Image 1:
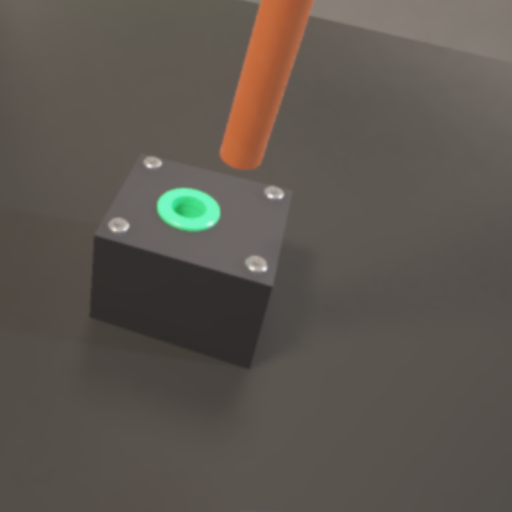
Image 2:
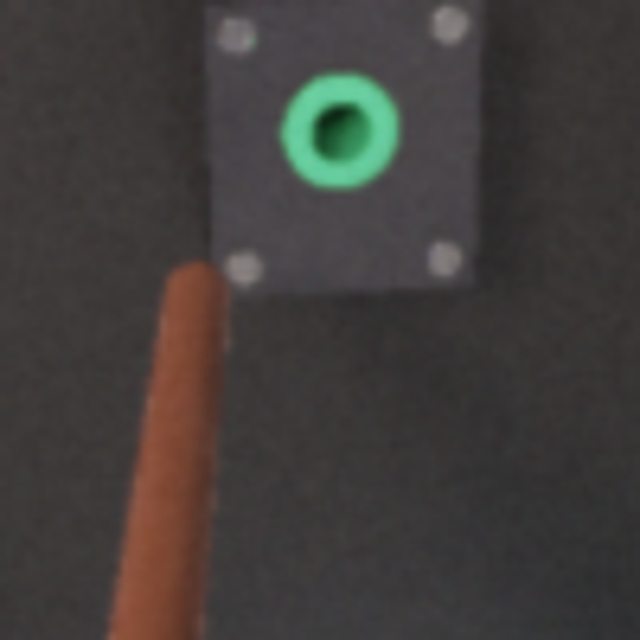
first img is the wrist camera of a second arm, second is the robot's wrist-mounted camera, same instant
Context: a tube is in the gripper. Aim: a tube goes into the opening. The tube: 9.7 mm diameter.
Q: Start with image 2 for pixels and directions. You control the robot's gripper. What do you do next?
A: Tilt the tube's back end 5.8° right and 2.9° to the near side, pivoting on its tip. Move the tube 29 mm right and 7 mm to the near side. Then push it straight in.
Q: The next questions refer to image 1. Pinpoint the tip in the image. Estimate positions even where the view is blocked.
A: (240, 156)
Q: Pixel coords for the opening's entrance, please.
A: (188, 206)
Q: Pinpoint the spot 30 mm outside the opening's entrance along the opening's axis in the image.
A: (202, 123)
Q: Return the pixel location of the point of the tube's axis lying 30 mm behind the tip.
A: (273, 46)
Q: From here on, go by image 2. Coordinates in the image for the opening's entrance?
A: (341, 132)
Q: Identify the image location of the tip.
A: (197, 293)
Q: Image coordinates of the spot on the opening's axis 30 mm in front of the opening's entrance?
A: (363, 178)
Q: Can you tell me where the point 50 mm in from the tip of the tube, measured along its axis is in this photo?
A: (179, 448)
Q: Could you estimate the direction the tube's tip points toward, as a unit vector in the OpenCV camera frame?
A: [0.08, -0.47, 0.88]
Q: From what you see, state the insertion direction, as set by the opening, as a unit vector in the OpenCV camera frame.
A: [0.00, -0.40, 0.92]
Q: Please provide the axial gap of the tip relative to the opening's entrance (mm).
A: 39 mm
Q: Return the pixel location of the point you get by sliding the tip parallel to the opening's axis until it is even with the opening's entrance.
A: (189, 219)
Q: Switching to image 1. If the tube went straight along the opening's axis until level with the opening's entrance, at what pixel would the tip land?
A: (215, 276)
